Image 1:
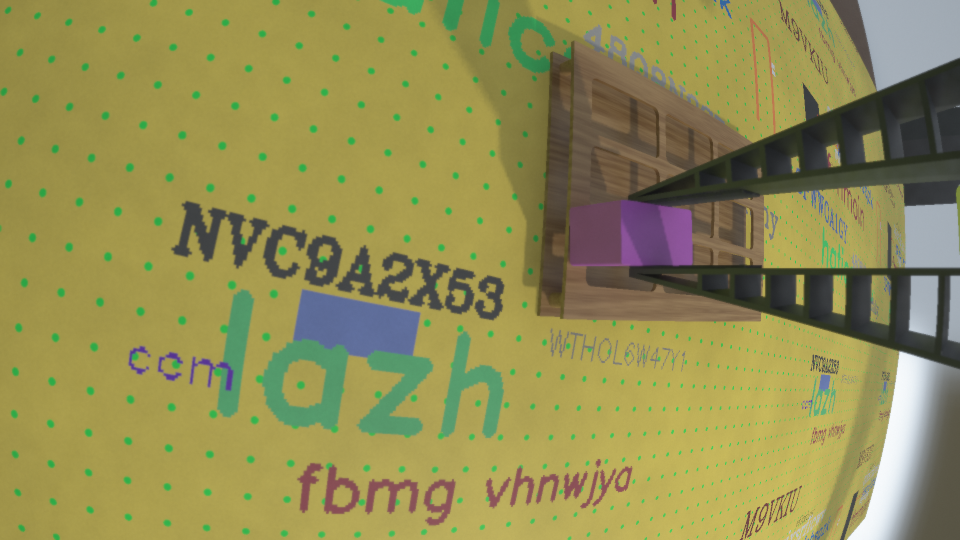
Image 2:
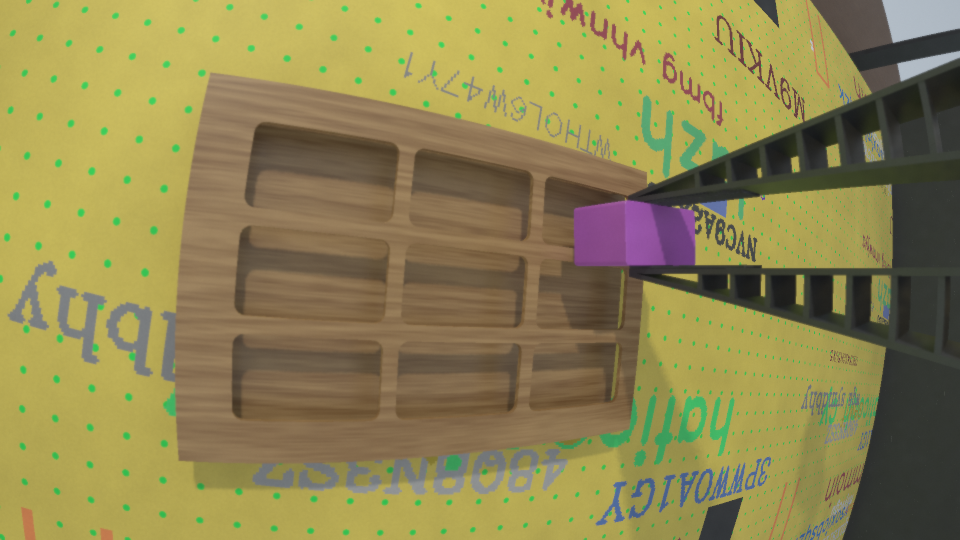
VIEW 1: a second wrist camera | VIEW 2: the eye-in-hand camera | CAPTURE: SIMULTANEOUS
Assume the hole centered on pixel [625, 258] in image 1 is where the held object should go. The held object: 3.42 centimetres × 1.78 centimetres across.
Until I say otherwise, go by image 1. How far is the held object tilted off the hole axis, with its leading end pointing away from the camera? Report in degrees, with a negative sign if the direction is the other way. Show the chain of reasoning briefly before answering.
If it were straight, the held object would be seen about 47° from end-on
It's seen about 46° from end-on
Its back end leans 47 - 46 = 1° towards the camera, so its leading end points away from the camera
Answer: 1
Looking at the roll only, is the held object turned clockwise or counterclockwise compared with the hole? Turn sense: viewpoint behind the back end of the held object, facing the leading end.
counterclockwise
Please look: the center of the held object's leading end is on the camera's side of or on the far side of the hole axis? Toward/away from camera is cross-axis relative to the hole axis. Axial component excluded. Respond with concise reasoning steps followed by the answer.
Image 1: leading end at (608, 238), hole at (625, 258)
Image 2: leading end at (612, 238), hole at (590, 218)
Let g be the gap along the axis, d the offset away from image 1's camera, and s the offset downward in image 1
s ≈ -6.9 mm
In image 1 it looks -5.3 mm out along the axis: 0.76 g + 0.65 d + 0.02 s = -5.3
In image 2 it looks 6.4 mm out along the axis: 0.67 g - 0.74 d + 0.08 s = 6.4
Solving: g = 0.7 mm, d = -8.8 mm
Answer: camera's side
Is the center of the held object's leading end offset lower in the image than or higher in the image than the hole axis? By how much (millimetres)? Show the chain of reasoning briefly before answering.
Leading end at (608, 238), hole at (625, 258)
Gap along the axis ≈ 0.7 mm
Pushed straight in, it lands at (607, 238)
Its miss has a component of 20.6 px up in the image
Scale that way ≈ 3.0 px/mm
Offset = 20.6 / 3.0 = 6.9 mm
Answer: 6.9 mm higher
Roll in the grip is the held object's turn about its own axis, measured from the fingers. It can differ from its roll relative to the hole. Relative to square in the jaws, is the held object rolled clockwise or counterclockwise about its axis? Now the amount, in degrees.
0 degrees
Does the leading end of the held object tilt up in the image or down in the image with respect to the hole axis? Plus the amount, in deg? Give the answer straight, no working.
0 degrees
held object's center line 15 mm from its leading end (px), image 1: (643, 236)
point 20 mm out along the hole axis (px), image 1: (673, 257)
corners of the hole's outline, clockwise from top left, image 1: (588, 219), (658, 235), (656, 292), (585, 285)
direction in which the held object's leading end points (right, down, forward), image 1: [-0.50, 0.00, 0.87]
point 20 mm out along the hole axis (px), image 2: (636, 212)
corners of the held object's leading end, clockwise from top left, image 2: (573, 207), (644, 215), (645, 266), (574, 265)
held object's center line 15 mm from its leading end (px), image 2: (647, 236)
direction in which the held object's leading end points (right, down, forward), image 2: [-0.50, 0.00, 0.87]
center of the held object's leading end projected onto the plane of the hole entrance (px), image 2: (611, 239)
